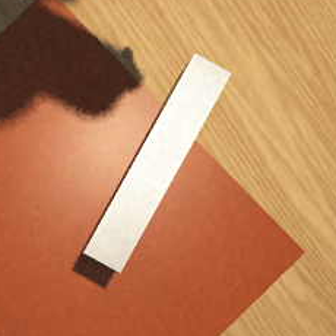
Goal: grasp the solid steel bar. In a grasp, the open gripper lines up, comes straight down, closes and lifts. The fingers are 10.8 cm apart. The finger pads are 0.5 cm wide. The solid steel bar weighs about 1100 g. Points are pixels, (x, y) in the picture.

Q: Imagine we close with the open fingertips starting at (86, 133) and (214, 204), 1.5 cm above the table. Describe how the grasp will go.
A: It's held firmly, and lifts cleanly.
